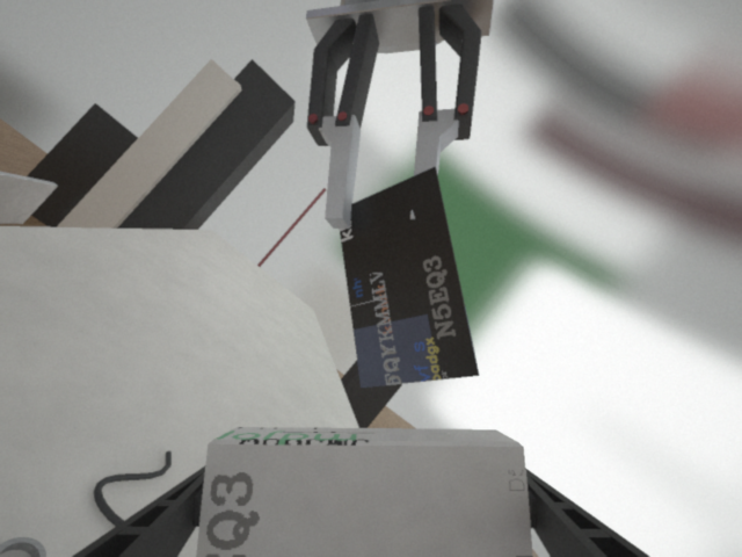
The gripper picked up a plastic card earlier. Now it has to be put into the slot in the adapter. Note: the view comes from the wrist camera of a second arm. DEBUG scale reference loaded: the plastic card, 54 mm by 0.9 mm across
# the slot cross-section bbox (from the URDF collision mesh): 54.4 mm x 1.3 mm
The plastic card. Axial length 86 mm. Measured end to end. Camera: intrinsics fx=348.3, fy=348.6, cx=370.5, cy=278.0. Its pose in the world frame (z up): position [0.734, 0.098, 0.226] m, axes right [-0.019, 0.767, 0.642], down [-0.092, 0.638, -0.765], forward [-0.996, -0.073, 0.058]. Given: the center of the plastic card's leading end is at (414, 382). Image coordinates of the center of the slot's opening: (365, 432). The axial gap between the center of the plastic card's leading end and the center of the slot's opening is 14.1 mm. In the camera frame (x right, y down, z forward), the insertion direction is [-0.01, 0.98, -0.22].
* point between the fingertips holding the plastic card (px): (378, 223)
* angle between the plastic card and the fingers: 14°
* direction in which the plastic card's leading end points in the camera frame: [0.15, 0.96, -0.22]
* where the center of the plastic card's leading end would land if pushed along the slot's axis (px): (415, 419)
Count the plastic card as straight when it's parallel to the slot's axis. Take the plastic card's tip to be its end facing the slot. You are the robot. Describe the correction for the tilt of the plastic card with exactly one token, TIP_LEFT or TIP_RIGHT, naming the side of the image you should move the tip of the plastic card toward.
TIP_LEFT
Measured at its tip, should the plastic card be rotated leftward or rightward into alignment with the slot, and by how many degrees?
Leftward, 9°
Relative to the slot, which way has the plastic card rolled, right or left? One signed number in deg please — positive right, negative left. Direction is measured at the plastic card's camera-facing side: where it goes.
-35
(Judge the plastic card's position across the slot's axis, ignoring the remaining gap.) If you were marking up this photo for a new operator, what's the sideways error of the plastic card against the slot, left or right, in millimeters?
Right, 17.9 mm
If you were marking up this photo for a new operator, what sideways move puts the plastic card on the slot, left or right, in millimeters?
Left, 17.9 mm
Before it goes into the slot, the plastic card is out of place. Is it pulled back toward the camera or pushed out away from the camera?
Pushed out
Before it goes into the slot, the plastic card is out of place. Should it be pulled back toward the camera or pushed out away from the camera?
Pulled back
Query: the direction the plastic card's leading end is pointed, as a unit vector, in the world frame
[0.13, 0.74, -0.66]
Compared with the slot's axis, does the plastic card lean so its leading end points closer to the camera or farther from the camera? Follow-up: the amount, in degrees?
farther, 1°
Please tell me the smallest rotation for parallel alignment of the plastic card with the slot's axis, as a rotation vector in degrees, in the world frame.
[-9, 1, -1]
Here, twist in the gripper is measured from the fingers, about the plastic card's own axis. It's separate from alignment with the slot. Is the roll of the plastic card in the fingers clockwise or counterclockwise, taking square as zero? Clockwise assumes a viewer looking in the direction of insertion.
clockwise
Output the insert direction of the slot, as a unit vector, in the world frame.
[0.13, 0.63, -0.76]
